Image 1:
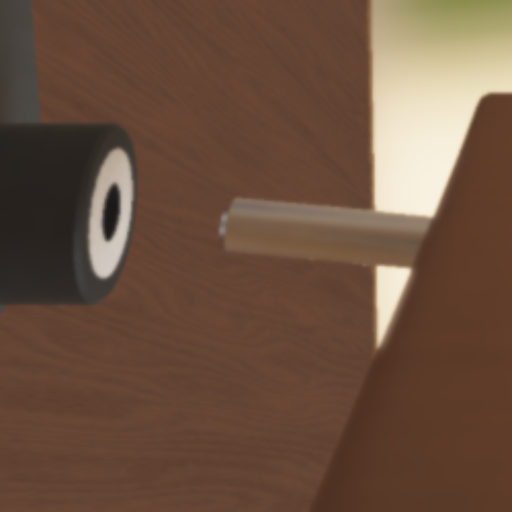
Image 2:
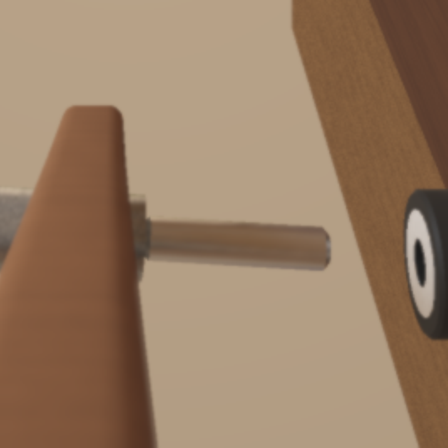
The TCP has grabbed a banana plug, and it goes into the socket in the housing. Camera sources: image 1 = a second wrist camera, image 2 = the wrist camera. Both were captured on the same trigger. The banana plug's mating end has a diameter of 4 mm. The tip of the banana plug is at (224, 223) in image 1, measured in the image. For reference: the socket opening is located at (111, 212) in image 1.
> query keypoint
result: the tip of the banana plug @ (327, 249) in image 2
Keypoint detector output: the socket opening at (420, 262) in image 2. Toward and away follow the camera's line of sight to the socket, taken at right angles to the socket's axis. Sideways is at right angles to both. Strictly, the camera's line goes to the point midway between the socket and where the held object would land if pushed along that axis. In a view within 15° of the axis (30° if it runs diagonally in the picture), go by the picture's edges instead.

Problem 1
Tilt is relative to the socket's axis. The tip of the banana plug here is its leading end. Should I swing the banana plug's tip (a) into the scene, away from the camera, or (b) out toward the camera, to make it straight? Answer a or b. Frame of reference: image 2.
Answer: b

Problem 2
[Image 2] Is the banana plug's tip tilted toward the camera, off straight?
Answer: No.

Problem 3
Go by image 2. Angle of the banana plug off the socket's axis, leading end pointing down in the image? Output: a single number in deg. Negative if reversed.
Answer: 3
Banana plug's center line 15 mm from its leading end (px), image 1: (412, 241)
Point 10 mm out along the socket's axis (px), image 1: (237, 212)
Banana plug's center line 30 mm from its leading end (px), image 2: (17, 230)
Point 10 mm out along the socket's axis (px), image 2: (316, 262)
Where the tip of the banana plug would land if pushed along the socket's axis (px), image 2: (419, 249)
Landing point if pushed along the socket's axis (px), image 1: (113, 223)
